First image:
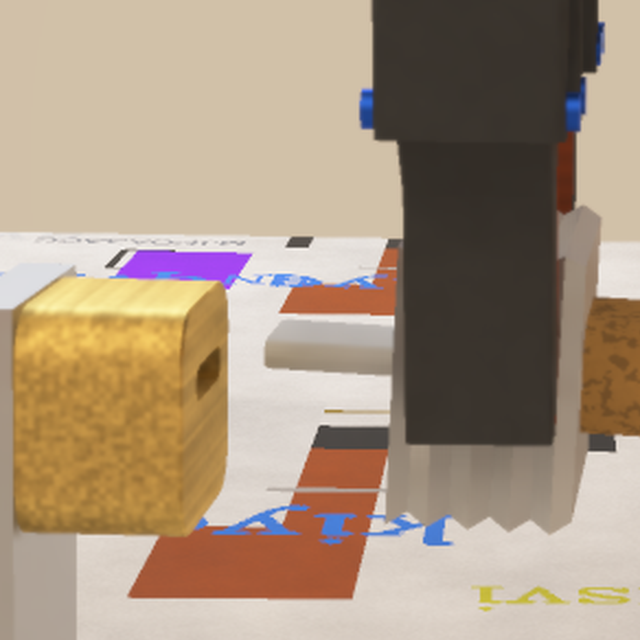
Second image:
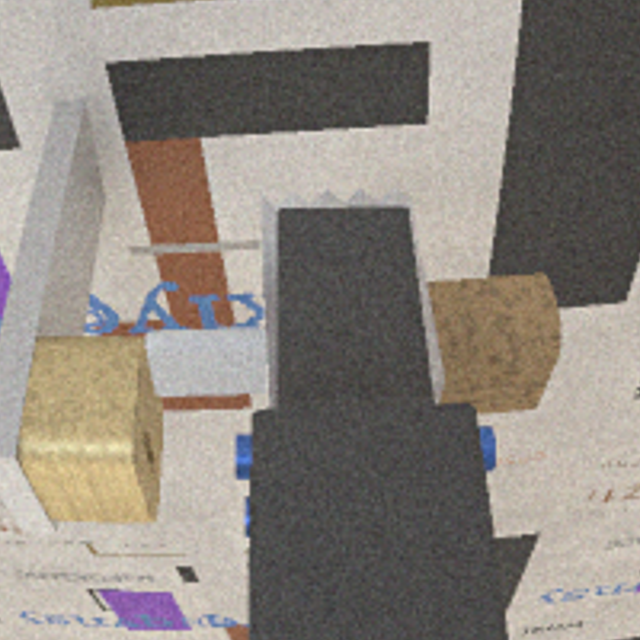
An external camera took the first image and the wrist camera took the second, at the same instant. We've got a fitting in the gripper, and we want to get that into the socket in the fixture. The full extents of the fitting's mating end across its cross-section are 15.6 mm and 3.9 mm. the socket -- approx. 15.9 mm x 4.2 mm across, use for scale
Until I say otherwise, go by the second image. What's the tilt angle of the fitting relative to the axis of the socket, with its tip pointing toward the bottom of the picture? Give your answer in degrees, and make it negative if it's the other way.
1.5
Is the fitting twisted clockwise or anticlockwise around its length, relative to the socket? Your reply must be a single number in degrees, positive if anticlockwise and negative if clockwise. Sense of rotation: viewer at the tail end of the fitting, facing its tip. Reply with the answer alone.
1.2
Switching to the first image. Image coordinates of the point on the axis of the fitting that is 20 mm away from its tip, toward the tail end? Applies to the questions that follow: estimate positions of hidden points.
[429, 353]
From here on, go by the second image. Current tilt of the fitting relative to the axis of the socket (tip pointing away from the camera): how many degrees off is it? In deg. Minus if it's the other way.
-1.7
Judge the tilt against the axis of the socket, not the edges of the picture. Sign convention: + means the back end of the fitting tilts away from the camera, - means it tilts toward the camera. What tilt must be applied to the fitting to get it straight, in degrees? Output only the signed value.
-1.7
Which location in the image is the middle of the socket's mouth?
[148, 447]
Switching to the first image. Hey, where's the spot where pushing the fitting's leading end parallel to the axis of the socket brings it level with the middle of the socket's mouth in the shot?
[243, 342]
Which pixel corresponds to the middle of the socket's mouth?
[208, 372]
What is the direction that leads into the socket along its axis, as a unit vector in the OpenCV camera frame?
[-1.00, -0.03, -0.01]
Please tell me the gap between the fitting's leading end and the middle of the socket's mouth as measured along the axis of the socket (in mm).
3.9 mm
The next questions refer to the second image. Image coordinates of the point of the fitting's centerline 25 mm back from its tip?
[315, 359]
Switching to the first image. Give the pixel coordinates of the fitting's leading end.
[273, 343]
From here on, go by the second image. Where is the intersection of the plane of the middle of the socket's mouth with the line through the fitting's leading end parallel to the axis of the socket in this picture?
[127, 364]
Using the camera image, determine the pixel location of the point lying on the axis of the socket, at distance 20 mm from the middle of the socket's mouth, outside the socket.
[263, 447]
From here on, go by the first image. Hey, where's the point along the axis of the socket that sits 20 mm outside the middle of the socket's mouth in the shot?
[376, 376]
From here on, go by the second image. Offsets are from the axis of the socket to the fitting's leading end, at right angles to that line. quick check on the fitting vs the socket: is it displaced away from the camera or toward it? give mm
toward the camera, 20.7 mm
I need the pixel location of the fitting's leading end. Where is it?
[152, 364]
